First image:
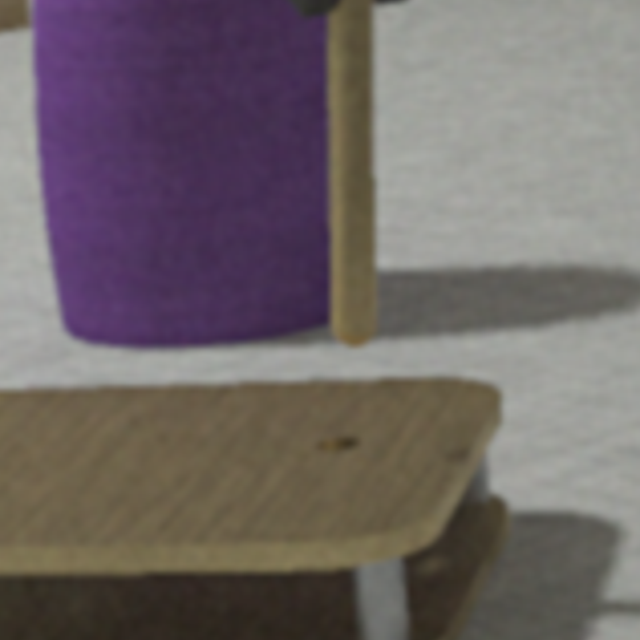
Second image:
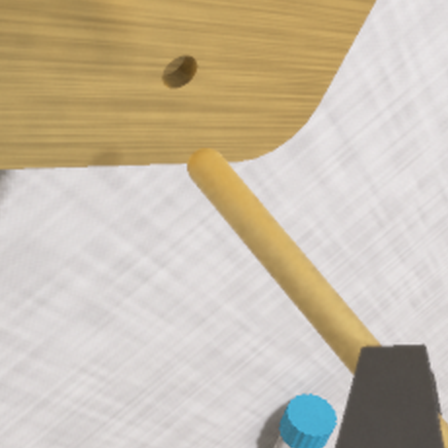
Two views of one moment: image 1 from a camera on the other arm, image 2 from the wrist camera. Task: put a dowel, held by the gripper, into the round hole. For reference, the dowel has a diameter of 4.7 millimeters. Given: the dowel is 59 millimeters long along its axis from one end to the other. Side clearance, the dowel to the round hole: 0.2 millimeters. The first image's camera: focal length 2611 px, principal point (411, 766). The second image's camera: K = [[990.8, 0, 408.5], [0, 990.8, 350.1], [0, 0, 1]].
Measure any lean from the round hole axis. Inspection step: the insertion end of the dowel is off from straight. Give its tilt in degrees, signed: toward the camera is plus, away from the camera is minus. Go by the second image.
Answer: 6°
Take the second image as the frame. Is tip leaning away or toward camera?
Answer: toward
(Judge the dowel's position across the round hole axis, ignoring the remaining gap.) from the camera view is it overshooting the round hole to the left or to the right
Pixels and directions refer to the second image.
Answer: to the left
